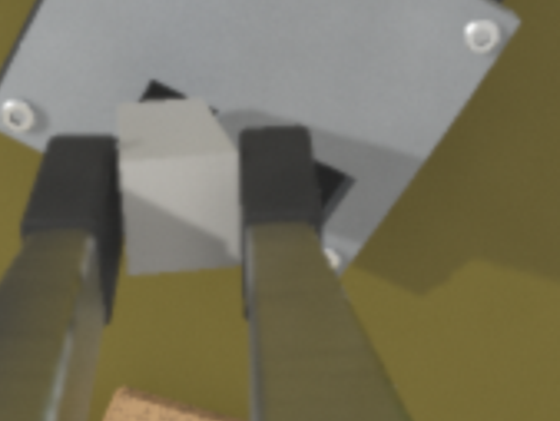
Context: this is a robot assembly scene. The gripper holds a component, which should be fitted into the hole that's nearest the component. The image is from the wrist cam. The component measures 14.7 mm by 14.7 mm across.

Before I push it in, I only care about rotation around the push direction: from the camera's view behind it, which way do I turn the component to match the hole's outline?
Clockwise

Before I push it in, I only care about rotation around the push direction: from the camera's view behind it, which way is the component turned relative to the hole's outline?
Counterclockwise

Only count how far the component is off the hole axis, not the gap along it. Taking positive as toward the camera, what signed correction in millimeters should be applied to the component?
-2.0 mm

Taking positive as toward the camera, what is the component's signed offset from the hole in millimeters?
+2.0 mm

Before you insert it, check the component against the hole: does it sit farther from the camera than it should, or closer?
Closer

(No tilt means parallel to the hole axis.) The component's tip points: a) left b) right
a

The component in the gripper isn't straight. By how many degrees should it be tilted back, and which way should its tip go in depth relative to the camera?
19.1°, tip toward the camera

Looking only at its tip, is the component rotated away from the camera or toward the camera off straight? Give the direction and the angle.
Away from the camera, 19.1°
